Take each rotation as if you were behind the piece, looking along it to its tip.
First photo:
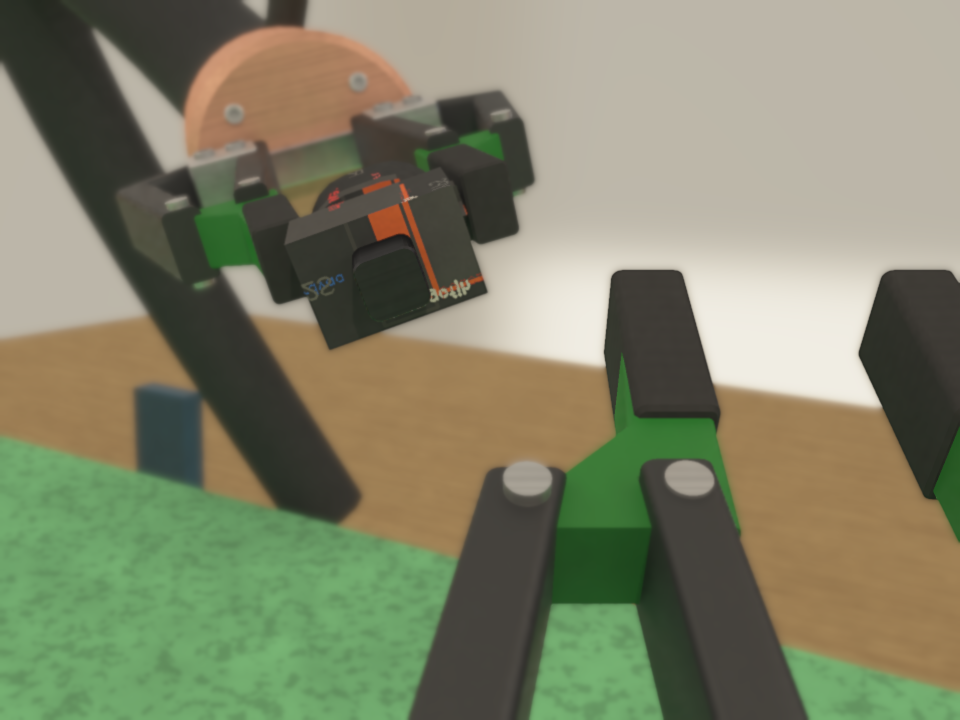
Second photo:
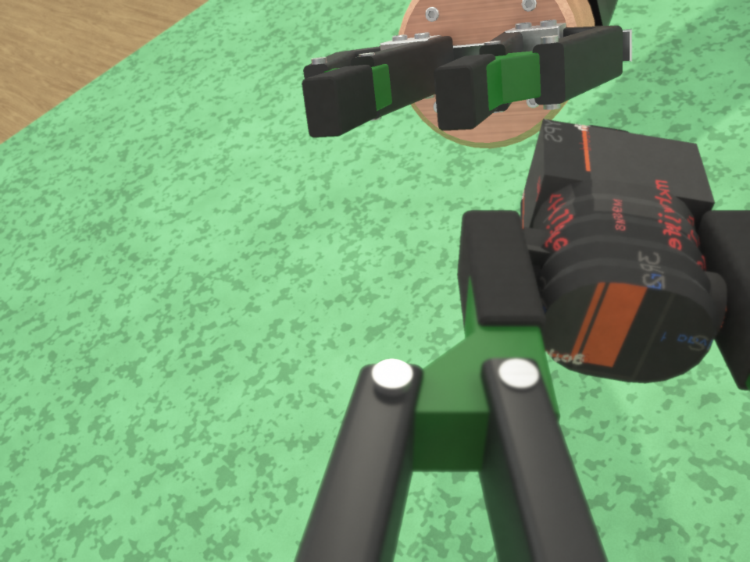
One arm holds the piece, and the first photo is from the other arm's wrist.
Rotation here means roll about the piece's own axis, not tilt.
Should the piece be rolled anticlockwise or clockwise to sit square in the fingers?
Anticlockwise
